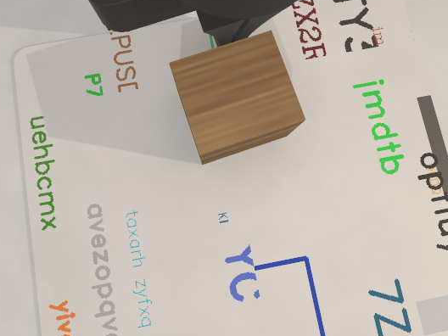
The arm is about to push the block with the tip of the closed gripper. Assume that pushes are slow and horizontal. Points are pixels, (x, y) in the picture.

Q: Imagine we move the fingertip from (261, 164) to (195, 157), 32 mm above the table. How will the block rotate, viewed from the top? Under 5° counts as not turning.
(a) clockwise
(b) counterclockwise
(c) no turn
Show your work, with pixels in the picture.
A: In the picture, it goes mostly left.
The center of mass is at (233, 103).
The push's line passes below the center of mass.
Pushing left, below the center of mass, turns it clockwise.
Answer: a
